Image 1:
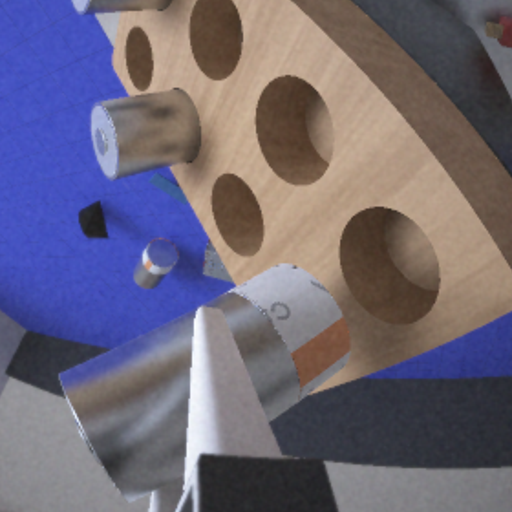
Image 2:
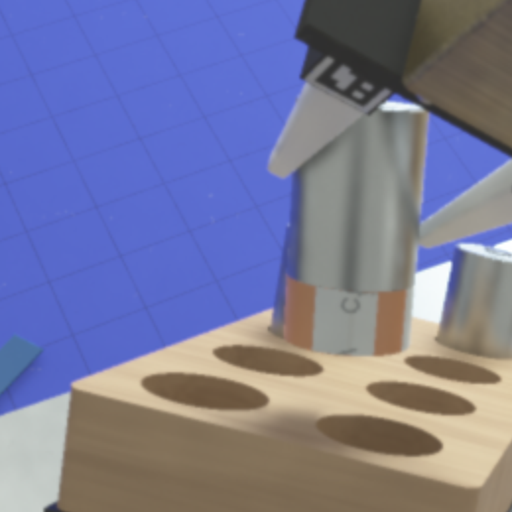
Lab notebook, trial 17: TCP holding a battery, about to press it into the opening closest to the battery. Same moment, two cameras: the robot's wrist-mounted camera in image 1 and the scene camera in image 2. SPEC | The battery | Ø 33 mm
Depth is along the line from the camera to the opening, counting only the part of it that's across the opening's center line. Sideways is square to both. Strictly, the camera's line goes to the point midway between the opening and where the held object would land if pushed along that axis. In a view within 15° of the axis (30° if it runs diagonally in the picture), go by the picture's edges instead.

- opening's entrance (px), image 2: (380, 434)
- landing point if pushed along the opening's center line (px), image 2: (332, 422)
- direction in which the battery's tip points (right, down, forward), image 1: [0.85, -0.35, 0.39]
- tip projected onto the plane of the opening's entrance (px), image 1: (358, 287)
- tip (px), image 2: (347, 341)
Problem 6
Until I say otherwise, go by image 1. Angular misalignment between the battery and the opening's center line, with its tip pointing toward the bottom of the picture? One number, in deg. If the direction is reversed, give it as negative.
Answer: -3.4
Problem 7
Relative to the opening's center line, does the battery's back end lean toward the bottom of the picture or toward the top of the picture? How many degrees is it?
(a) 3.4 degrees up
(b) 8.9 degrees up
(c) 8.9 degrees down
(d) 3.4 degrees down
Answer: d
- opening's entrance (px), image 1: (385, 268)
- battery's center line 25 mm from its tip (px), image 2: (353, 246)
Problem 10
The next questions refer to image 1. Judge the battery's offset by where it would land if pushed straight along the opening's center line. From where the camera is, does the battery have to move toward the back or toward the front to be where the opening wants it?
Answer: front
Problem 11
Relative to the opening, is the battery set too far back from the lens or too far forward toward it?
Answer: Too far back from the lens, 13.3 mm.
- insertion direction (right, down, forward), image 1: [0.86, -0.26, 0.45]
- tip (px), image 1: (305, 319)
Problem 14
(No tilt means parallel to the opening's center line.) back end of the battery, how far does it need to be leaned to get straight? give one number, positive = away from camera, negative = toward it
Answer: -5.4°
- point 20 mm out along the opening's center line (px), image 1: (339, 297)
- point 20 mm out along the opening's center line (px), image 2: (393, 362)
